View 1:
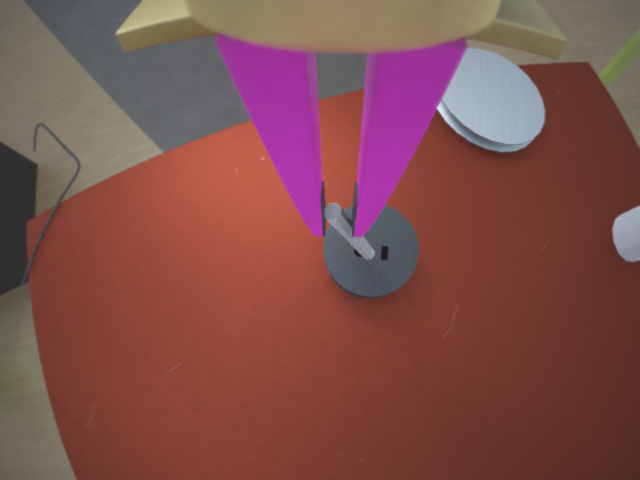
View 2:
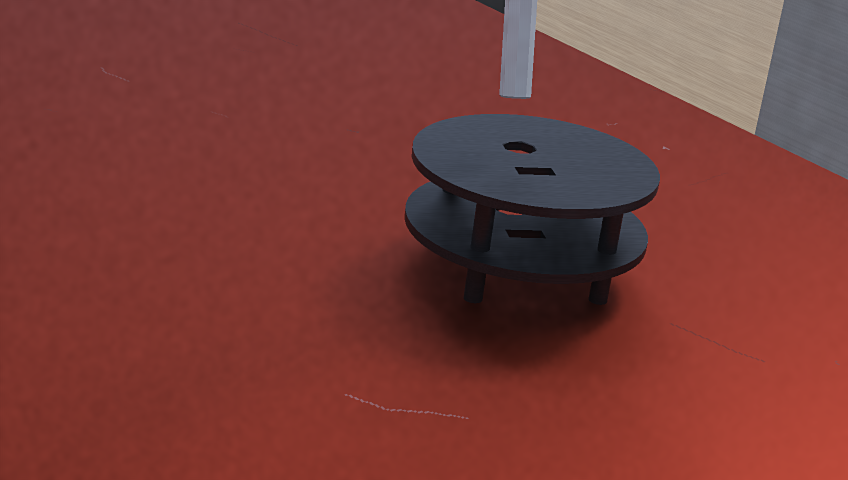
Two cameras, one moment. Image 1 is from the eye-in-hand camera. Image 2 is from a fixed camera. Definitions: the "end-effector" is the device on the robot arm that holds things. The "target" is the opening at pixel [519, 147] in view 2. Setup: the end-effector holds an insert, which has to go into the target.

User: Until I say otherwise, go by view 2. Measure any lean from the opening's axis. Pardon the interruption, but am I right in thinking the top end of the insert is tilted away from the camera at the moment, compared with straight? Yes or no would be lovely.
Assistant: Yes
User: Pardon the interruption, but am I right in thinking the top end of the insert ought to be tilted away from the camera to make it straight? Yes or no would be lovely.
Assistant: No
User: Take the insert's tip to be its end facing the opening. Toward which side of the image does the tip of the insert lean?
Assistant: Right
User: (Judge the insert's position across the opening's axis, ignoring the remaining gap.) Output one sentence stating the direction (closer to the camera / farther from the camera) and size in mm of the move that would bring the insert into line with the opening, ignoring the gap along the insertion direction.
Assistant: Move it 5.6 mm farther from the camera.
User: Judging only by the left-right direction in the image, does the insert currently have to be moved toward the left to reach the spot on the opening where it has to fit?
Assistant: No
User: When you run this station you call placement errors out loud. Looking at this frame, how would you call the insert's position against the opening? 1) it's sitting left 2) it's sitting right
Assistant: 1
